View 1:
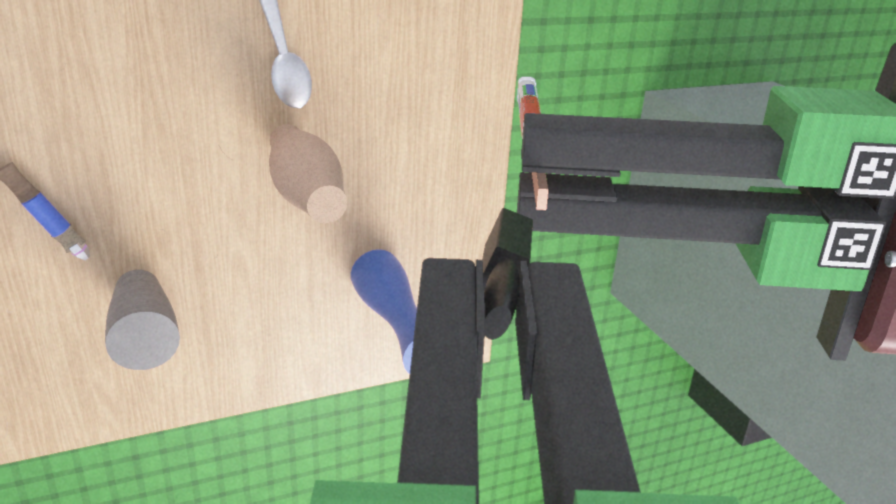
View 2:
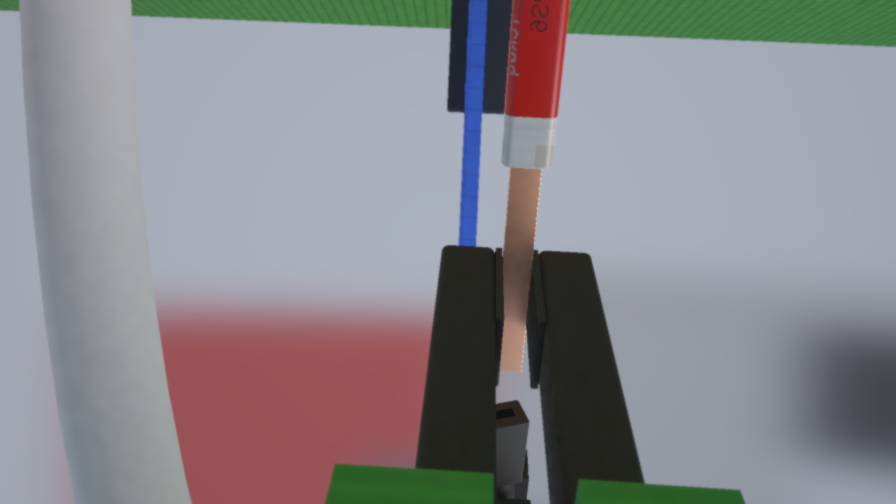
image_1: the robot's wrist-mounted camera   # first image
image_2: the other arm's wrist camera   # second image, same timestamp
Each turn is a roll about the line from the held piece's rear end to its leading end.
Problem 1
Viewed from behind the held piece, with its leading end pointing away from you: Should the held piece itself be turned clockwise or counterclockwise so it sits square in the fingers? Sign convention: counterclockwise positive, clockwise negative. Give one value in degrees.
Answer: 19
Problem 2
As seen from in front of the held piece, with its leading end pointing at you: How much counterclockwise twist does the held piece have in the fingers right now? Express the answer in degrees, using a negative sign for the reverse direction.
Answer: 19
